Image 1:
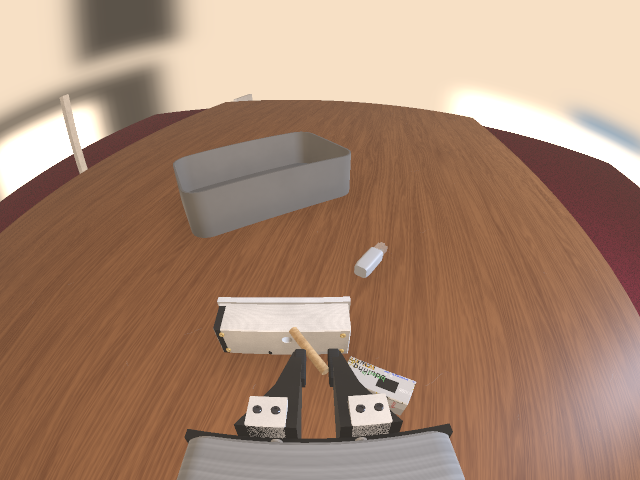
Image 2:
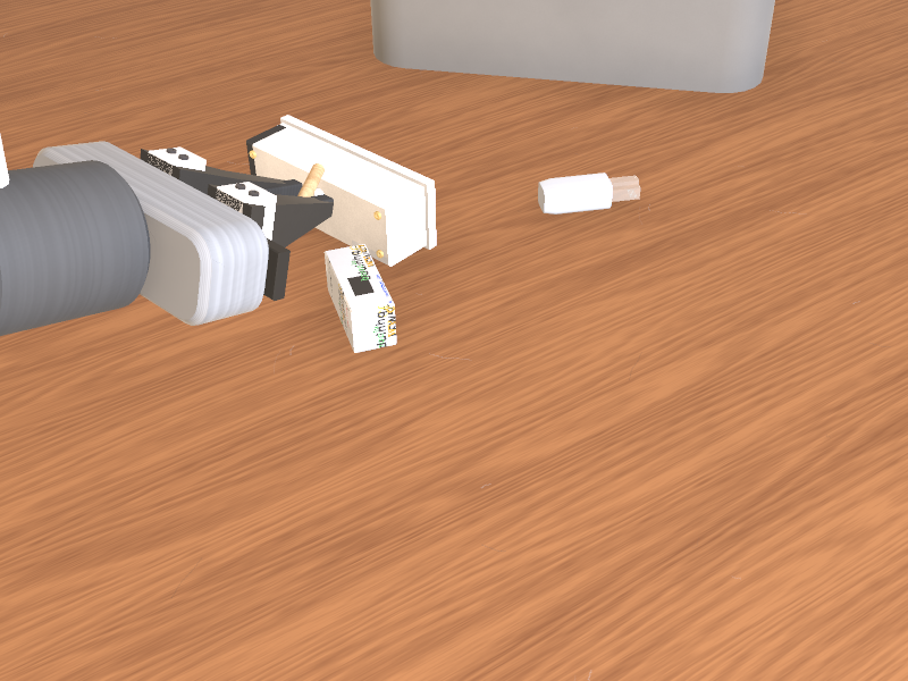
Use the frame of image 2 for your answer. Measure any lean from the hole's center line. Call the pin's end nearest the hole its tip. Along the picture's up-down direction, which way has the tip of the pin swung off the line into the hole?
Upward

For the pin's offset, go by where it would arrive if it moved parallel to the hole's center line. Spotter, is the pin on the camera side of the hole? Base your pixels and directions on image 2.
Yes

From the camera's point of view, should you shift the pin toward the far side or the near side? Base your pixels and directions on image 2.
The far side

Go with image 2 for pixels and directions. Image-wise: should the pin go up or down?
Down

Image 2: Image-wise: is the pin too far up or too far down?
Too far up

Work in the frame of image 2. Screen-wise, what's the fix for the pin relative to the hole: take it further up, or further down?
Take it further down on the screen.

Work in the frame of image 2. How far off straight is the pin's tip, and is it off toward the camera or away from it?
27°, away from the camera
